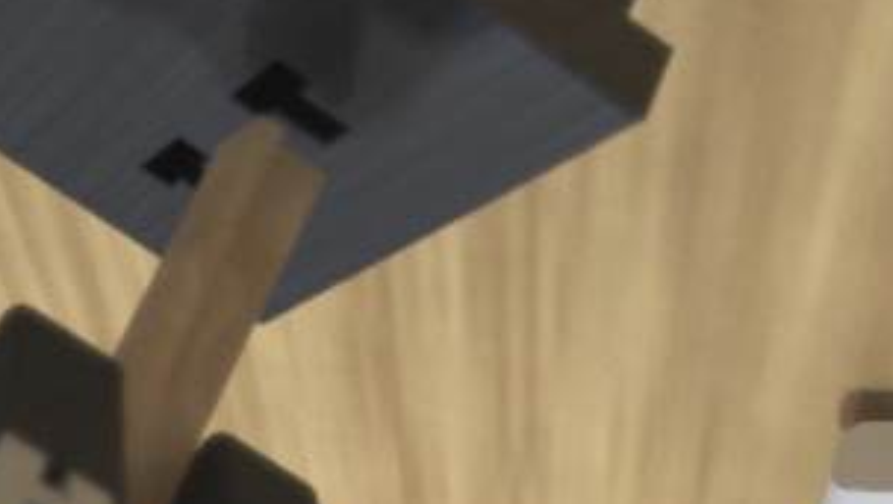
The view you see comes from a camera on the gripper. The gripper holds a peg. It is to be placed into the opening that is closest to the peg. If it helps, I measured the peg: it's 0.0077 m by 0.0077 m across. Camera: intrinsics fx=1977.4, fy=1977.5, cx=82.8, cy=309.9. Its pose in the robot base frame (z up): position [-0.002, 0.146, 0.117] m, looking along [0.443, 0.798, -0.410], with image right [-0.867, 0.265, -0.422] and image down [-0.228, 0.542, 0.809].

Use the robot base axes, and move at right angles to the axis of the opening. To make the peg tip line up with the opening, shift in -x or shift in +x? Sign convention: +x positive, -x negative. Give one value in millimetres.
1
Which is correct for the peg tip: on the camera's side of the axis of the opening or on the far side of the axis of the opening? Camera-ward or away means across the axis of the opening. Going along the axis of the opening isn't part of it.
camera's side
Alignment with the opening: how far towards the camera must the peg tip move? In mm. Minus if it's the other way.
-2
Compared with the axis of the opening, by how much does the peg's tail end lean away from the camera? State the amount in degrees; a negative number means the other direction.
0
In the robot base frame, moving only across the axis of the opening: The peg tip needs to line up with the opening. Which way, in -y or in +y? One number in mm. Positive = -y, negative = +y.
-1
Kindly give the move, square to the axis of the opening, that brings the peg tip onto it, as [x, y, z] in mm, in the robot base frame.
[1.1, 1.3, 0.0]
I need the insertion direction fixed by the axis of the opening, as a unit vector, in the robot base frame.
[0.00, 0.00, -1.00]
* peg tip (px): [278, 156]
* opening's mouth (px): [295, 109]
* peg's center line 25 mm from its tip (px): [152, 413]
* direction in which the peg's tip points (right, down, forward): [0.42, -0.81, 0.41]
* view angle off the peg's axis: 59 deg
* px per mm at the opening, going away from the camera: 6.5
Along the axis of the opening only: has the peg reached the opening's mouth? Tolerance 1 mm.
no
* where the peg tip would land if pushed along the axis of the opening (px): [304, 102]
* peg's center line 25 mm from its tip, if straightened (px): [152, 413]
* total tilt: 0 deg
